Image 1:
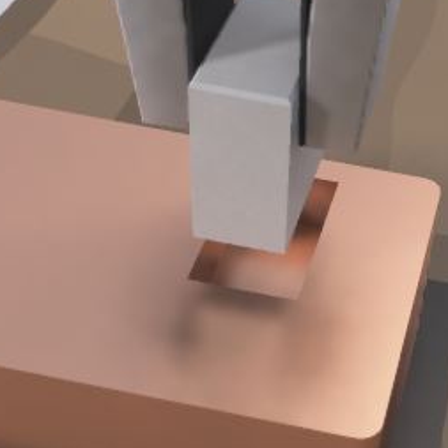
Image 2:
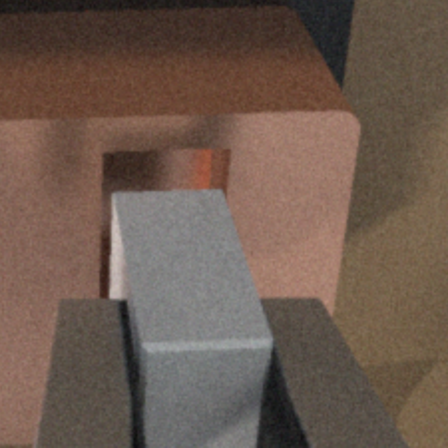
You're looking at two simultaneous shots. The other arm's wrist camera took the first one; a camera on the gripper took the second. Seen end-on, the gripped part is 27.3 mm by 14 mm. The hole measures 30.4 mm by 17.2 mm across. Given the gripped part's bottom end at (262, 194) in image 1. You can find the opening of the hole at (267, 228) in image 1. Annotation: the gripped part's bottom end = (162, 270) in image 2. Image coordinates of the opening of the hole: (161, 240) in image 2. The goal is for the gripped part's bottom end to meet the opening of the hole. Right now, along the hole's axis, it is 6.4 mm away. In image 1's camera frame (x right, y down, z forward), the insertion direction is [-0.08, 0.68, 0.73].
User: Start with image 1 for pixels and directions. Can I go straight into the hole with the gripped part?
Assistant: Yes. It's lined up and straight, so guide it straight in.

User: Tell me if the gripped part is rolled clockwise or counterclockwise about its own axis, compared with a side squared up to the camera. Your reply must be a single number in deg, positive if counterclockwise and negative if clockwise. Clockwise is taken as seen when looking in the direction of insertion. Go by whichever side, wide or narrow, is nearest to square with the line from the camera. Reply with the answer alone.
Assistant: -14

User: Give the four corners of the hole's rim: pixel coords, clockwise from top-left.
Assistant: (240, 164), (338, 182), (297, 300), (186, 279)

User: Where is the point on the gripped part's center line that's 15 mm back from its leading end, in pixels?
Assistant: (264, 112)

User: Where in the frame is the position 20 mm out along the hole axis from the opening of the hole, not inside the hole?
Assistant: (269, 123)

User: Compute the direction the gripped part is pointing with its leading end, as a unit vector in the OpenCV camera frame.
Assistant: [-0.09, 0.68, 0.73]

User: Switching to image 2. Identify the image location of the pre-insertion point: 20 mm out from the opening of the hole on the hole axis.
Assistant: (186, 348)

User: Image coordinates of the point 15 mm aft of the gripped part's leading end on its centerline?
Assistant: (181, 355)

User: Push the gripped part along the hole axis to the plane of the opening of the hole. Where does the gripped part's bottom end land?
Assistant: (155, 238)

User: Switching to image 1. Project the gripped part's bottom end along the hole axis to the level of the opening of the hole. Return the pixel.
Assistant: (261, 225)
